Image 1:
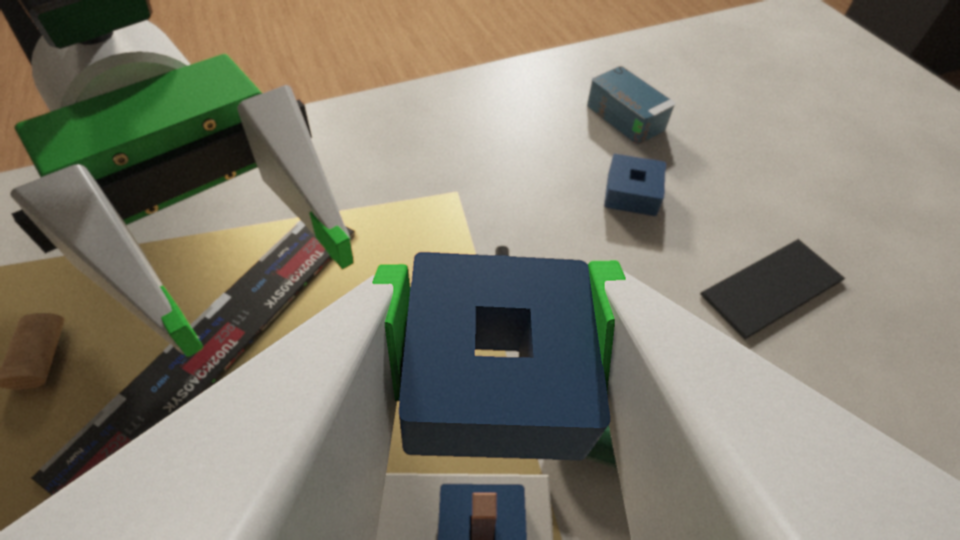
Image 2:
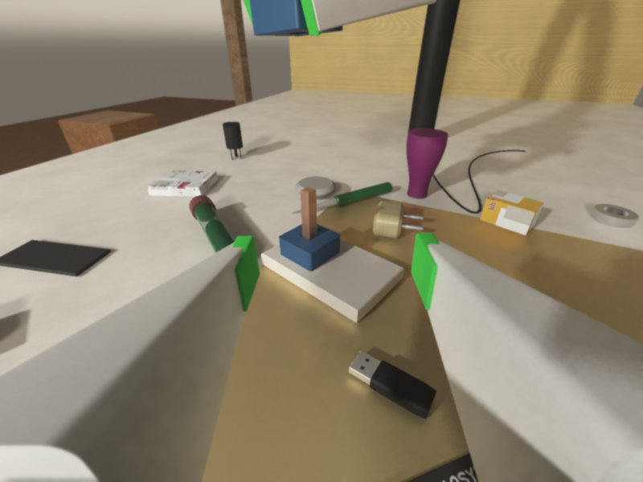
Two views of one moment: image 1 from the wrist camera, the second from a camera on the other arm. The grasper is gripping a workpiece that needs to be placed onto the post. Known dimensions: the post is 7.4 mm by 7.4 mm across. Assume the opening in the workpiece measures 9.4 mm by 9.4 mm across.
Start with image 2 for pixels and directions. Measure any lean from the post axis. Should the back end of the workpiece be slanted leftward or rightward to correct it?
It should be slanted rightward.
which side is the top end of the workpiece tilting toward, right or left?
left
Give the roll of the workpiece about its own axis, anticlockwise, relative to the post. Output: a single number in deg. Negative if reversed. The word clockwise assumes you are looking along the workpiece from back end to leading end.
0
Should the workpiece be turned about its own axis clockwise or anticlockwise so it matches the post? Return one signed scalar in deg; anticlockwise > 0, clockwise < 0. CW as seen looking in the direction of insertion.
0
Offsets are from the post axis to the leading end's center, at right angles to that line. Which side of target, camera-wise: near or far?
Near.
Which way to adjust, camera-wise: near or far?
Far.
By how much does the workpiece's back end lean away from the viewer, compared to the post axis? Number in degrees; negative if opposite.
2
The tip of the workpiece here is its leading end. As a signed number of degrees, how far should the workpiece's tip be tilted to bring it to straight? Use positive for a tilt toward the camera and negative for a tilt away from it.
-2°
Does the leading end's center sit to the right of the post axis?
no
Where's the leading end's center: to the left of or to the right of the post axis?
left
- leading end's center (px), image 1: (494, 373)
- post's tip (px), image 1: (484, 505)
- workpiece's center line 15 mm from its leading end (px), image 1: (503, 332)
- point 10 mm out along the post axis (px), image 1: (485, 496)
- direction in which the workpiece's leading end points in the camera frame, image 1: [-0.08, 0.60, 0.80]
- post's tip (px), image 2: (308, 189)
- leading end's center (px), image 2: (298, 33)
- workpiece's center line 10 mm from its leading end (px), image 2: (296, 7)
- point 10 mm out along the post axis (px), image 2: (307, 174)
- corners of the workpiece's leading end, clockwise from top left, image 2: (252, 35), (298, 28), (344, 30), (299, 36)
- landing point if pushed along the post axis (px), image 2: (304, 191)
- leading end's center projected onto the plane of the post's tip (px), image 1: (484, 493)
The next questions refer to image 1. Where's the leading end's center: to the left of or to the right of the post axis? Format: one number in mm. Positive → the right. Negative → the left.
0
